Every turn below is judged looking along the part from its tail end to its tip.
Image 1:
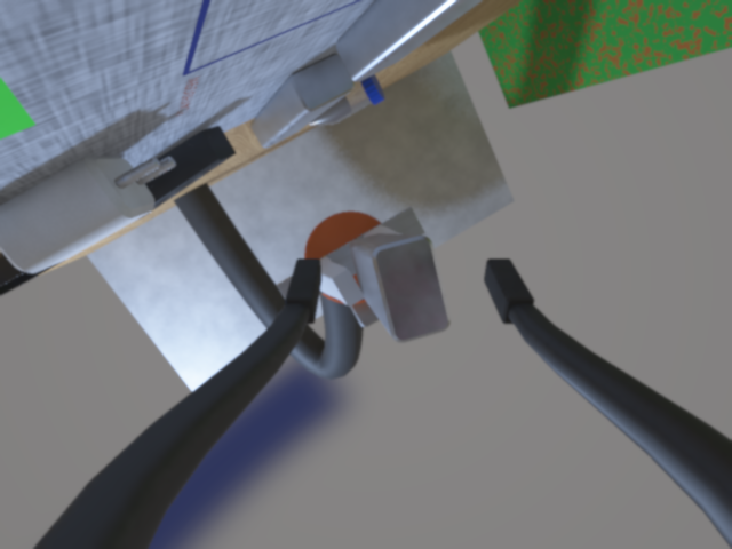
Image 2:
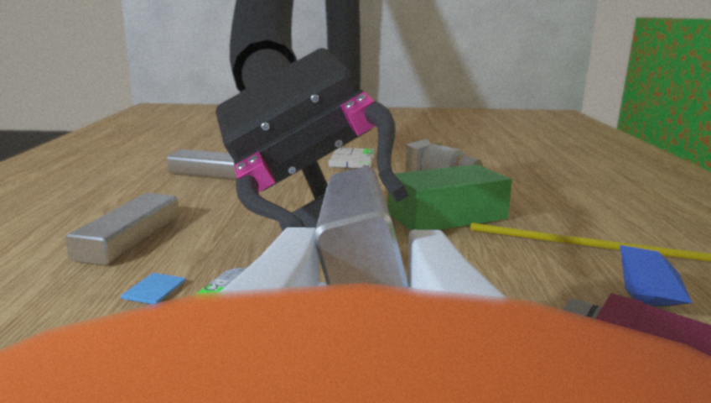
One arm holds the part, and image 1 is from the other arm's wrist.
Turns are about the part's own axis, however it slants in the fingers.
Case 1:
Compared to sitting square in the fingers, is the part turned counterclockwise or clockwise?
counterclockwise
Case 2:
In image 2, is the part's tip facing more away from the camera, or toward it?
away
